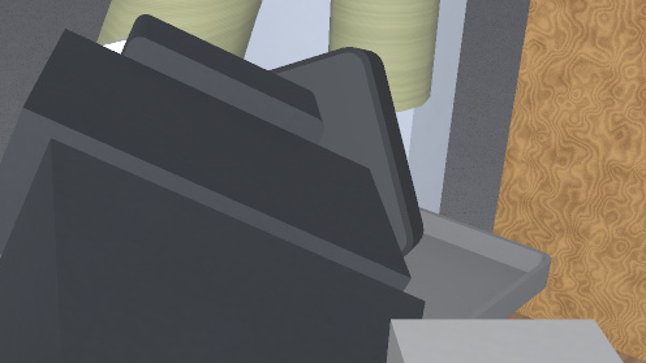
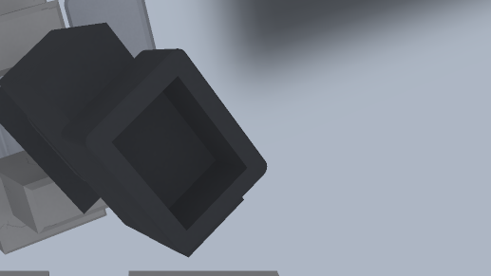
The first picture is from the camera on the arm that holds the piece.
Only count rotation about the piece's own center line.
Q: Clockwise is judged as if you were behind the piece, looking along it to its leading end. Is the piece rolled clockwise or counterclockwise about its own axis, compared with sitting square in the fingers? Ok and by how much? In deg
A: clockwise, 25°

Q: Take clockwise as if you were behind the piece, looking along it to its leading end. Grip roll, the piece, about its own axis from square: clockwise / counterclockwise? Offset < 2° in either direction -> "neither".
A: clockwise

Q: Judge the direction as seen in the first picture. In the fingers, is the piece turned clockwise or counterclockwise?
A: clockwise

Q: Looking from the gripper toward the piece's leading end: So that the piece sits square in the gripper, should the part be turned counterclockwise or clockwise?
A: counterclockwise
